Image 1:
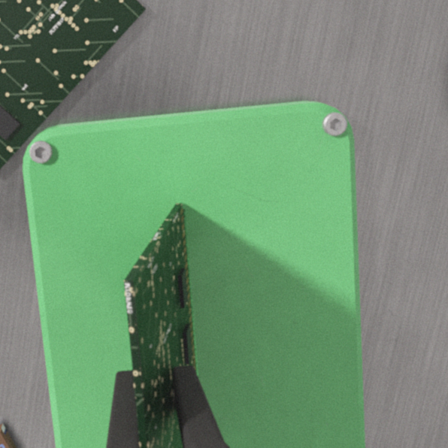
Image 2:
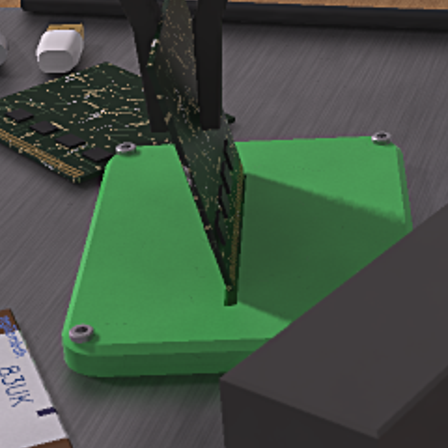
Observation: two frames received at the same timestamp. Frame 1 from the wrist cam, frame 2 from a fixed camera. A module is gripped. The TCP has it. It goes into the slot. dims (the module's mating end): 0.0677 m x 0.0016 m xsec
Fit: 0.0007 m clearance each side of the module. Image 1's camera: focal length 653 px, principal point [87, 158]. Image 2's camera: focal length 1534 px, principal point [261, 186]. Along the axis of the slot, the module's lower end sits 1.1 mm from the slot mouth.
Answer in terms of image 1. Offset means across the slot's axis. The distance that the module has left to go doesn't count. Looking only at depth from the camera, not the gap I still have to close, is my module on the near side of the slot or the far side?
It's on the near side.
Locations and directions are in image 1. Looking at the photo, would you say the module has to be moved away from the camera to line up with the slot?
Yes
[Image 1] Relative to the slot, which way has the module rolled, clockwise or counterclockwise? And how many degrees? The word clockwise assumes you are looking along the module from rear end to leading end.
0°
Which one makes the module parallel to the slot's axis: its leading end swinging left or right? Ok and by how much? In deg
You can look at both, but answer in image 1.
14° left
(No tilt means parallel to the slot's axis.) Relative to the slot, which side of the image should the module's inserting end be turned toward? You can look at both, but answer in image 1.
Left
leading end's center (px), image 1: [189, 330]
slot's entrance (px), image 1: [189, 337]
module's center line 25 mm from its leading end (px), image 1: [175, 376]
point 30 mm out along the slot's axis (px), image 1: [205, 398]
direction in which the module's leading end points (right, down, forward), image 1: [0.28, -0.16, 0.95]
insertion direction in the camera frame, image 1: [0.04, -0.17, 0.99]
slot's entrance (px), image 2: [235, 235]
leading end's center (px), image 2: [236, 226]
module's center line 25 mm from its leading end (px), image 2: [205, 139]
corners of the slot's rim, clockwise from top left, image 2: [235, 175], [246, 174], [236, 305], [223, 305]
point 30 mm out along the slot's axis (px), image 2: [227, 126]
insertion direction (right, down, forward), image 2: [0.06, 0.89, 0.44]
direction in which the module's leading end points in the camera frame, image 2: [0.30, 0.87, 0.40]
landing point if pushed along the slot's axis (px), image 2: [236, 230]
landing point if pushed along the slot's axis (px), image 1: [189, 328]
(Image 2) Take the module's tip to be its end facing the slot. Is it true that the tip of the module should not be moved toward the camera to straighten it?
Yes
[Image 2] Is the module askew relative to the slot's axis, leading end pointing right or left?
right
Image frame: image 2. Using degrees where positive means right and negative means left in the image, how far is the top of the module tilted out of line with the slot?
-14°
